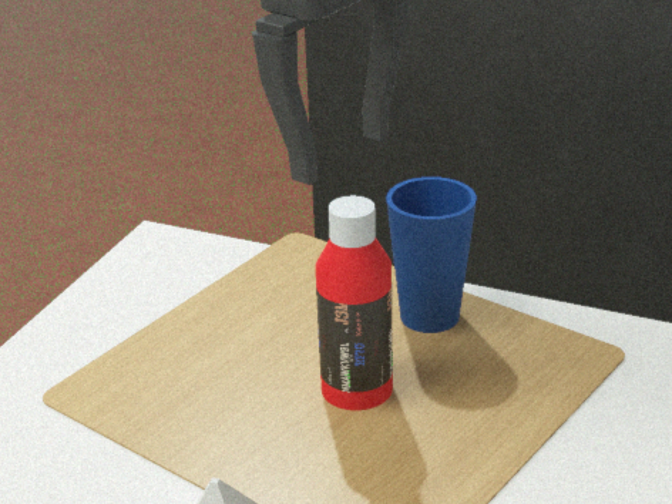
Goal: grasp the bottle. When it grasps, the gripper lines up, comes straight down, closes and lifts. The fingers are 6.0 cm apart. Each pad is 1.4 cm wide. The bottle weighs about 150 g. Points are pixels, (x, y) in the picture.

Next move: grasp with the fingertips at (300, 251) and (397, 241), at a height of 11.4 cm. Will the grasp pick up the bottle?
Yes
